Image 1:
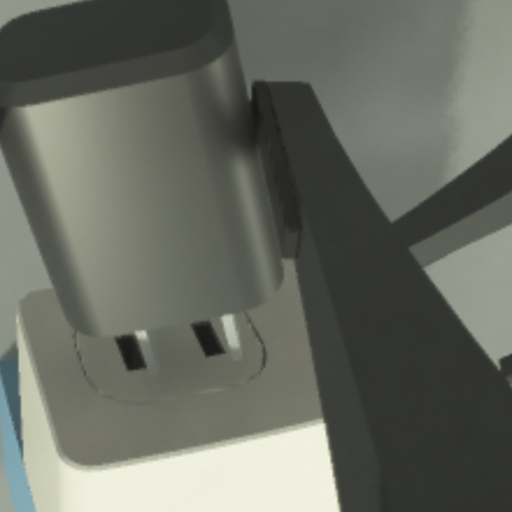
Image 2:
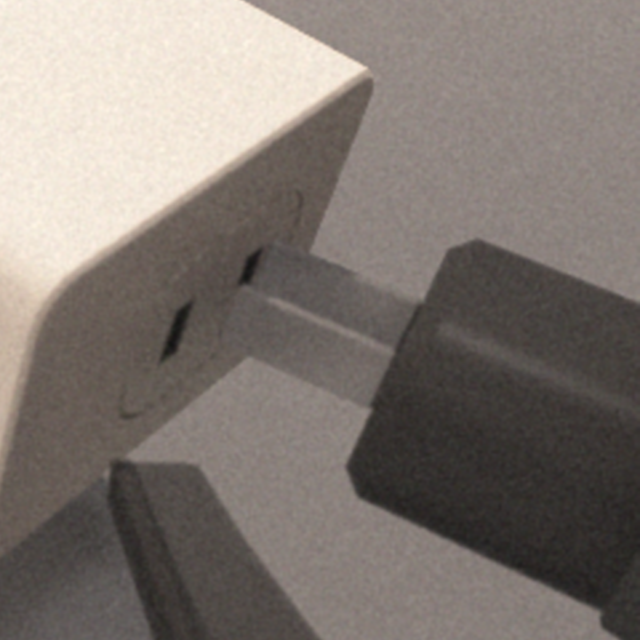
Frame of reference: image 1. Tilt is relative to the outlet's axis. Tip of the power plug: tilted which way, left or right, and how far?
14° to the right
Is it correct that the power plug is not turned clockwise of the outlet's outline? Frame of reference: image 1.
No
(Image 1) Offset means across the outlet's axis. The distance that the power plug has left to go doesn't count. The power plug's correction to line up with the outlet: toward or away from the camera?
Away
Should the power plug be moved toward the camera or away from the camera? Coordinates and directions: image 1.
away from the camera
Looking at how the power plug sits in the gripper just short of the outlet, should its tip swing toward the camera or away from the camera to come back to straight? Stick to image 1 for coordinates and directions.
Its tip should swing 5° toward the camera.
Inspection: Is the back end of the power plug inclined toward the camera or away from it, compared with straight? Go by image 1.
The back end is inclined 5° toward the camera.
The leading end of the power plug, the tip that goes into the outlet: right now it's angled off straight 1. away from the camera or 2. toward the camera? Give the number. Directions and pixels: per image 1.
1
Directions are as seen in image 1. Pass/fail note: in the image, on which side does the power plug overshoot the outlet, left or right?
Right
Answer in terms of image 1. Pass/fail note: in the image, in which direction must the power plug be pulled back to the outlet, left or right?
Left
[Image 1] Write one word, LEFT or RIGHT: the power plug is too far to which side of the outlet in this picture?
RIGHT
